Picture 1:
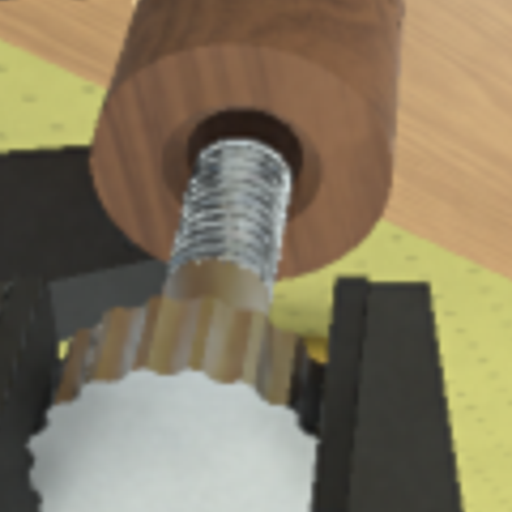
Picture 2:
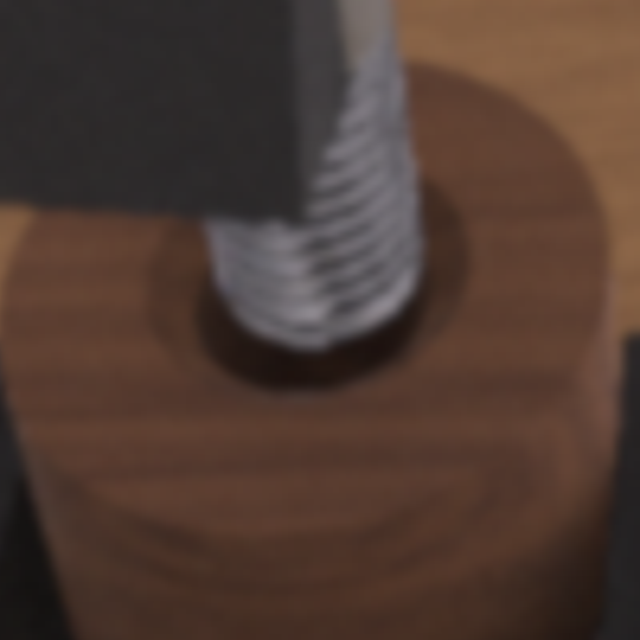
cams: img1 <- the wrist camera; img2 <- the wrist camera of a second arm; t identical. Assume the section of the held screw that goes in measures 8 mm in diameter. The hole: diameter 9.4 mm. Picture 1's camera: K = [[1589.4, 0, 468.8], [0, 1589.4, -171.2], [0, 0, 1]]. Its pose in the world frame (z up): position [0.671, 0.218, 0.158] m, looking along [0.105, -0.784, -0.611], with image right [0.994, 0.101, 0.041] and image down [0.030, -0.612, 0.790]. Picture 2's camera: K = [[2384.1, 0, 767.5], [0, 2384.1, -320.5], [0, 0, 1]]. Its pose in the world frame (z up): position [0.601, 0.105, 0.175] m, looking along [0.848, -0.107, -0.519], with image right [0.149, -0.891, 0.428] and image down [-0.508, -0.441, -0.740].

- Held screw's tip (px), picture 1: [241, 175]
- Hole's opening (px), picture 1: [242, 169]
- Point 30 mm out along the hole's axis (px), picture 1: [179, 482]
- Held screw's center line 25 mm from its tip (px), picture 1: [190, 426]
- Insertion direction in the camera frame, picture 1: [0.00, -0.46, 0.89]
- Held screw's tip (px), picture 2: [322, 268]
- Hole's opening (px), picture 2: [309, 269]
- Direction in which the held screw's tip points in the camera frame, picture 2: [-0.01, 0.81, 0.59]
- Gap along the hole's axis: 0 mm
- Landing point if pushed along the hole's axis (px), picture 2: [322, 271]
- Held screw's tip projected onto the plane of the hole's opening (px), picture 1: [242, 174]
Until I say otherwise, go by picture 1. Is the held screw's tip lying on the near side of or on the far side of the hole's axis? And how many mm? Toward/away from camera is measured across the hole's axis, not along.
Far side, 1 mm
